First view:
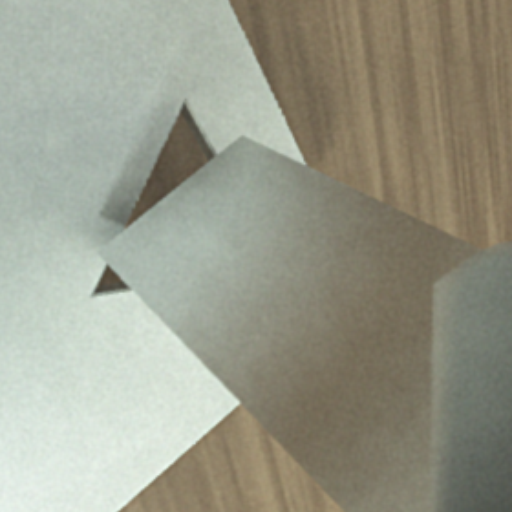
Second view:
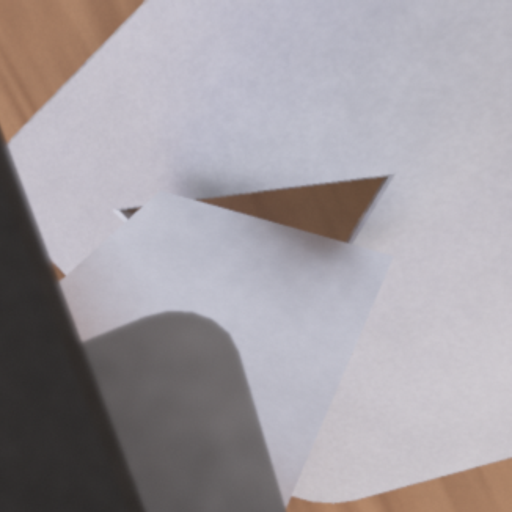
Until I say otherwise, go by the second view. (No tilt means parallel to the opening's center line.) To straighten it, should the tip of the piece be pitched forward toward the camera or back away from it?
The tip should be pitched forward toward the camera.
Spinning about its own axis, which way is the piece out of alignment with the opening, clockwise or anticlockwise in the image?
It's out clockwise.
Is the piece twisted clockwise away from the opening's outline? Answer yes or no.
Yes
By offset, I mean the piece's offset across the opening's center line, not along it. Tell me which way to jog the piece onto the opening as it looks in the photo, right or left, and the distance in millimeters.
Left, 1 millimeter
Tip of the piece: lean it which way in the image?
Left
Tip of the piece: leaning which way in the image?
Right
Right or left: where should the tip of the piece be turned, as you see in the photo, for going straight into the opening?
left
